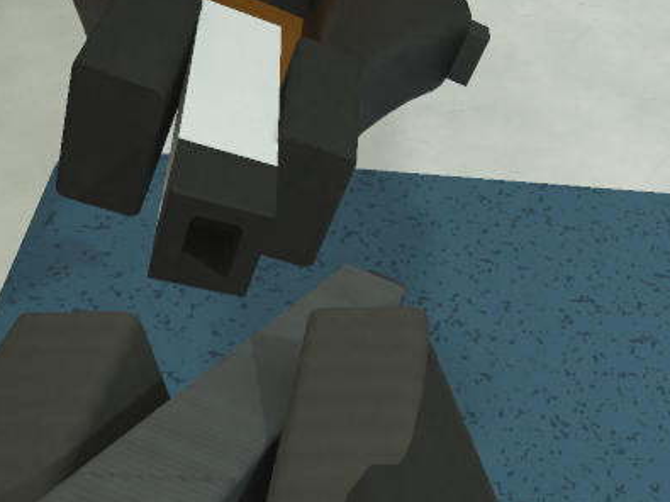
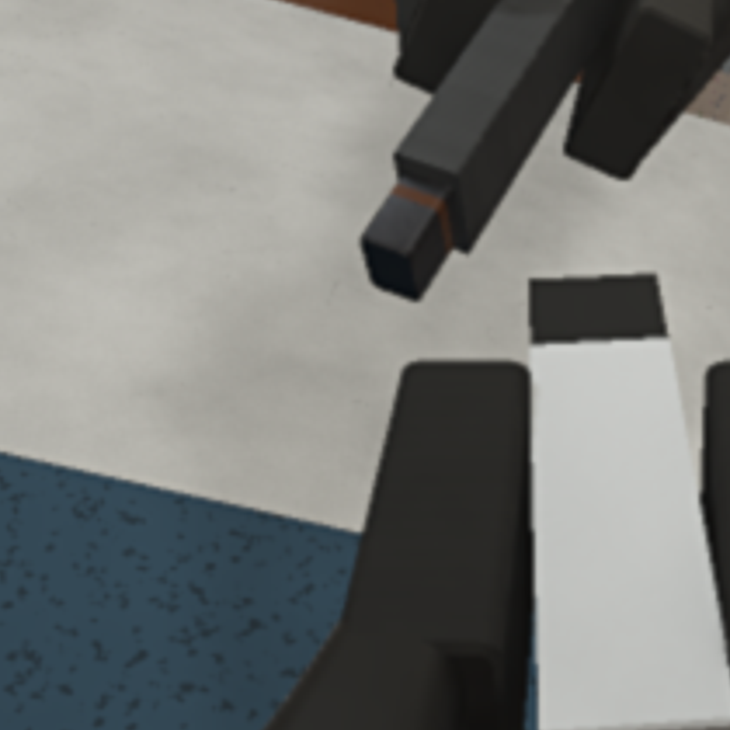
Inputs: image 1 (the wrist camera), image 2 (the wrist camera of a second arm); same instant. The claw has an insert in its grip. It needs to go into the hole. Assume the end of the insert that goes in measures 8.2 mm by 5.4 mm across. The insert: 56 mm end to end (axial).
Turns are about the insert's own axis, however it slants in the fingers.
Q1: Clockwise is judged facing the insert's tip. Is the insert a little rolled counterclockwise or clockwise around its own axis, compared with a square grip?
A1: counterclockwise

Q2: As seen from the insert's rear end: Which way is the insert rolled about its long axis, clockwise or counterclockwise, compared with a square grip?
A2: clockwise

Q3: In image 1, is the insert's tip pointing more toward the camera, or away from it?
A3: away

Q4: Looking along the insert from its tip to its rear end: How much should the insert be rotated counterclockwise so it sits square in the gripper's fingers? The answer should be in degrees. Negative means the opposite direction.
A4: -23

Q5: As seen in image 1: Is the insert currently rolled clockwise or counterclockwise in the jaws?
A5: clockwise
